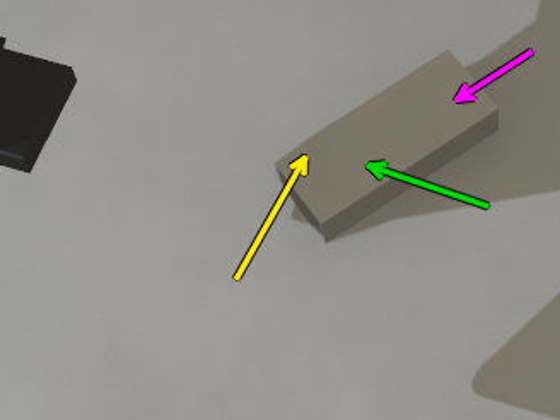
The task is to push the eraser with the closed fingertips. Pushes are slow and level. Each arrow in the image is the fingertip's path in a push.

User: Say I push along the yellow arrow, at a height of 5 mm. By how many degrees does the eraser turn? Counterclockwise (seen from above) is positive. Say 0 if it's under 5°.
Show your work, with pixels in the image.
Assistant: The push goes from (236, 278) to (304, 158).
In the image, it goes mostly up.
The center of mass is at (387, 145).
The push's line passes left of the center of mass.
Pushing up, left of the center of mass, turns it clockwise.
Answer: -16
